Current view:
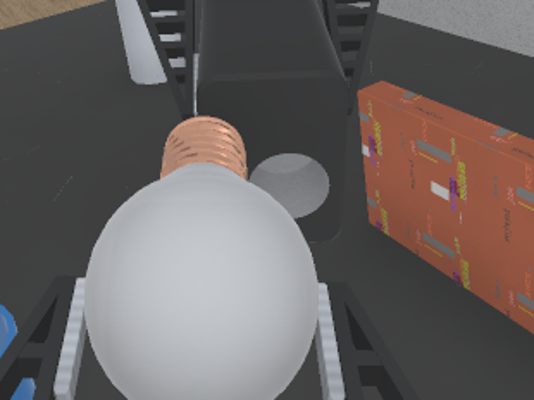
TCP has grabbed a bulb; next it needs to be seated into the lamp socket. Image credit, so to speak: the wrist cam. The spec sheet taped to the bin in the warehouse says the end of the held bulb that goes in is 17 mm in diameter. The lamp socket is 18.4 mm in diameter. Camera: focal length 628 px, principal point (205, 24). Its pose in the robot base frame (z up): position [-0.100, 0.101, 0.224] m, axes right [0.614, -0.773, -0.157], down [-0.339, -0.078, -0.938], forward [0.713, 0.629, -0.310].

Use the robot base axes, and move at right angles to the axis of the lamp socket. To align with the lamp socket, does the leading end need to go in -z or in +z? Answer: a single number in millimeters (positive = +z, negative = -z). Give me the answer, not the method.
-18
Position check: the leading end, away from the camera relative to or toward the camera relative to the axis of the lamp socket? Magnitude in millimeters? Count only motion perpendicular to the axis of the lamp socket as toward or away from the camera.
Toward, 16 mm
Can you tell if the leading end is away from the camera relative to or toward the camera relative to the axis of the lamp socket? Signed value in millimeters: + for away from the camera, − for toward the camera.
-16
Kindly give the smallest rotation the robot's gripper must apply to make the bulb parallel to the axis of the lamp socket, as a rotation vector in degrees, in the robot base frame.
[1, -1, -1]
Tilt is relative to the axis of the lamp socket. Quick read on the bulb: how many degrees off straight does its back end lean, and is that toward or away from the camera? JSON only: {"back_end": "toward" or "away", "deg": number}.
{"back_end": "toward", "deg": 2}
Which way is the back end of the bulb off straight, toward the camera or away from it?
Toward the camera, by 2°.
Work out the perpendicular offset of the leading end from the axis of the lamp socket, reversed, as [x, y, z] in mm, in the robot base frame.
[11.0, -12.2, -17.5]
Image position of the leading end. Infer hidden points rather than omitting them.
(204, 149)
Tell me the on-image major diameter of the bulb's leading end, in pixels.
74 px
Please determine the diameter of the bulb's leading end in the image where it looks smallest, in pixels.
62 px
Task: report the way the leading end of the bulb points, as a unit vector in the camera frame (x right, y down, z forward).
[0.01, -0.38, 0.93]
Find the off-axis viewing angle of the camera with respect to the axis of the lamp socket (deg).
39 degrees
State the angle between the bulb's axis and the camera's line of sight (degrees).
34 degrees
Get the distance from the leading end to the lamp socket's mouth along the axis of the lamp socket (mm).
7 mm
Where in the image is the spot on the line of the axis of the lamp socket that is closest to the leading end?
(291, 207)
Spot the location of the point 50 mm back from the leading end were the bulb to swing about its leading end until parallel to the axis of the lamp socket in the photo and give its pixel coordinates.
(195, 366)
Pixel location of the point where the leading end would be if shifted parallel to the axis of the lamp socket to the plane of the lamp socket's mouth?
(205, 130)
